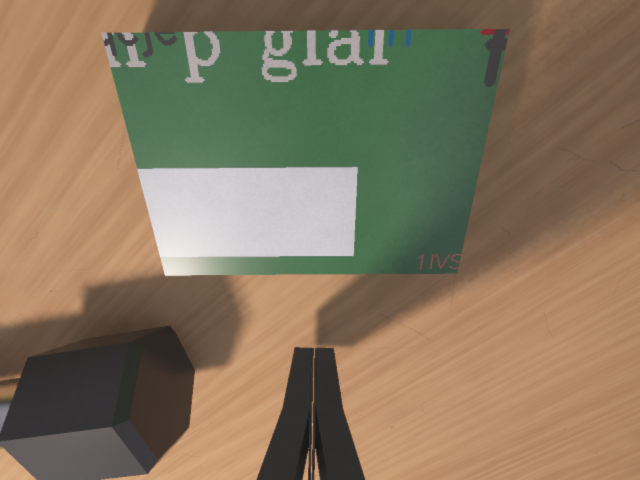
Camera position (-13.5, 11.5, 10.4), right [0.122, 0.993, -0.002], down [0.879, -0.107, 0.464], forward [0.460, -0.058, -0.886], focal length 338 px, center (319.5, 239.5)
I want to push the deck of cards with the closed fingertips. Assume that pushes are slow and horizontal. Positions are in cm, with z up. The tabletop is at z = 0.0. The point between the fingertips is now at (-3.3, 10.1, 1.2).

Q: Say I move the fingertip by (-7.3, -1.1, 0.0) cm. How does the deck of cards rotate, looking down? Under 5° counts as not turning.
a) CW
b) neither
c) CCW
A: a
